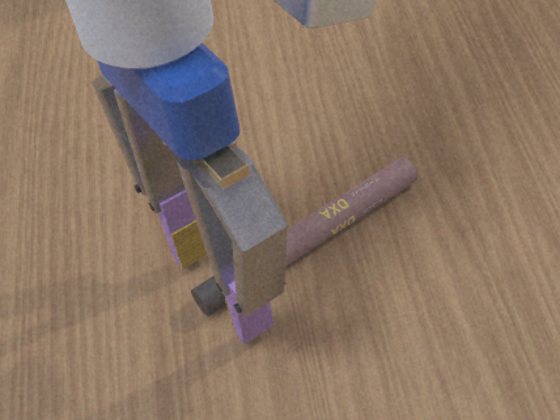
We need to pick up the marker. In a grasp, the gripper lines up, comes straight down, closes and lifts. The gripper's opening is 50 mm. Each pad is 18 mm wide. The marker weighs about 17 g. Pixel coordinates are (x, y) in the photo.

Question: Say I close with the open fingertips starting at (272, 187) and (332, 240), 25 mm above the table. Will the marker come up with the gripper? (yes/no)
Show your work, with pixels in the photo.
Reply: Way in: clear.
Between the pads: nothing. They close 9 mm short of it.
Answer: no
